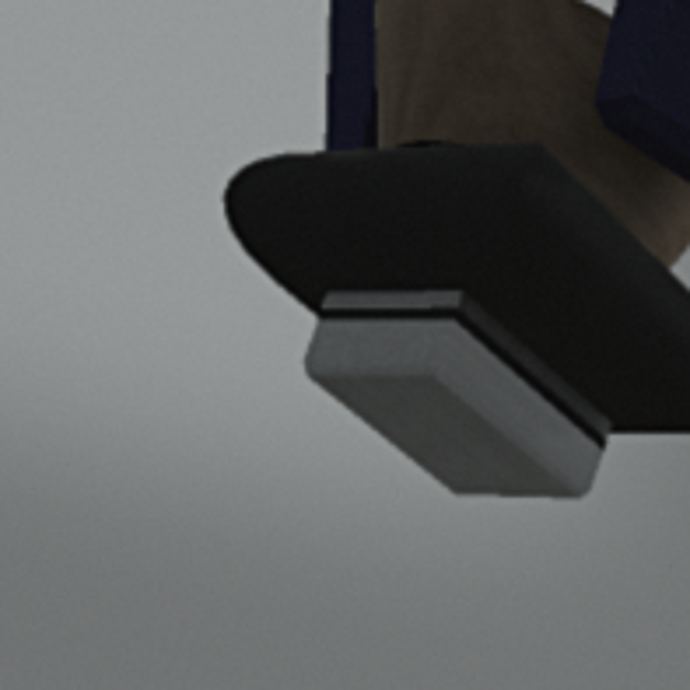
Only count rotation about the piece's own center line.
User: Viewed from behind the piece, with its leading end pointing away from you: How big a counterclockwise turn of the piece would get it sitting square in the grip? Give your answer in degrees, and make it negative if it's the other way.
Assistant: -10
